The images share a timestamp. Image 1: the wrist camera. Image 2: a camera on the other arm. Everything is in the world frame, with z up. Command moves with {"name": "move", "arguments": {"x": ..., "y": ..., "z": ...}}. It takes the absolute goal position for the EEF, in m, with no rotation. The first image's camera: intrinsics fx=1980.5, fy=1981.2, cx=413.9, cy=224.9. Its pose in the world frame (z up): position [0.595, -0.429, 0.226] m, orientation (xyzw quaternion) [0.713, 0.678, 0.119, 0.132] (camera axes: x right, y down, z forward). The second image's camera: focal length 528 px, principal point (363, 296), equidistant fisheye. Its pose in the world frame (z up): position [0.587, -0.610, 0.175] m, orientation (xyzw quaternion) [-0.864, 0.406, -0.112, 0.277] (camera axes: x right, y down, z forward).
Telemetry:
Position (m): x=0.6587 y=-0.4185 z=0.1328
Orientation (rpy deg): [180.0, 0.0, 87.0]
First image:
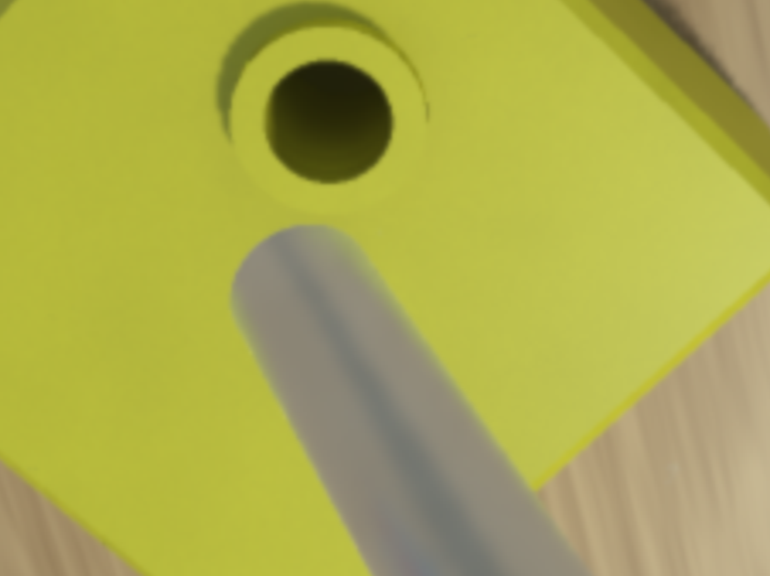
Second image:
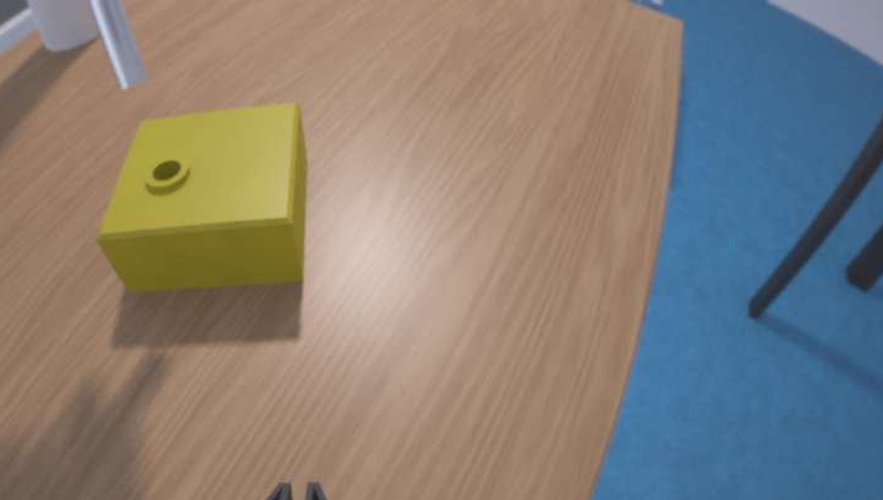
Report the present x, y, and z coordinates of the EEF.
x=0.6587 y=-0.4185 z=0.1328
